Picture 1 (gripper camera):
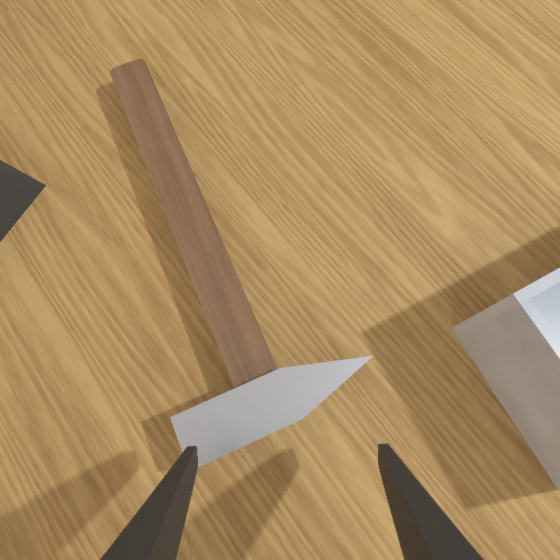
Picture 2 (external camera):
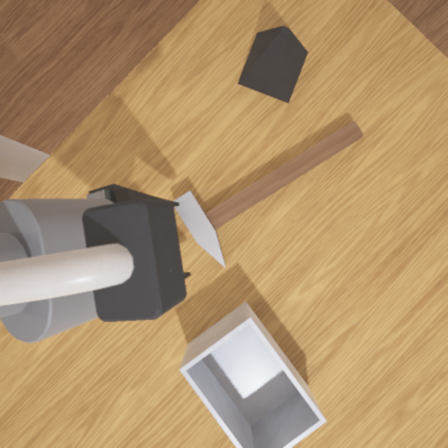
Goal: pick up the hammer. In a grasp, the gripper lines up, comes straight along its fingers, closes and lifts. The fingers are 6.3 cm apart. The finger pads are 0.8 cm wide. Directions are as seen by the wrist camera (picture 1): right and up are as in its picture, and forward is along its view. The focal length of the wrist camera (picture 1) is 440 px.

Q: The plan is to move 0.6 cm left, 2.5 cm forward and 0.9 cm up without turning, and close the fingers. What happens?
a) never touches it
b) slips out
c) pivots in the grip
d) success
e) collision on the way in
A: e

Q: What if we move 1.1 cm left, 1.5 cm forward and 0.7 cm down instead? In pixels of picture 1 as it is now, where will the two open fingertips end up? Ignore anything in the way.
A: (175, 457) and (340, 454)

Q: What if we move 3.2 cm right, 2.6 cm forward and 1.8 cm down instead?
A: (286, 473) and (441, 471)

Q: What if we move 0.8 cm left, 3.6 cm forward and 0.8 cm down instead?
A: (194, 439) and (340, 437)

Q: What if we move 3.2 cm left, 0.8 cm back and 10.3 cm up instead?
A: (95, 155) and (285, 152)
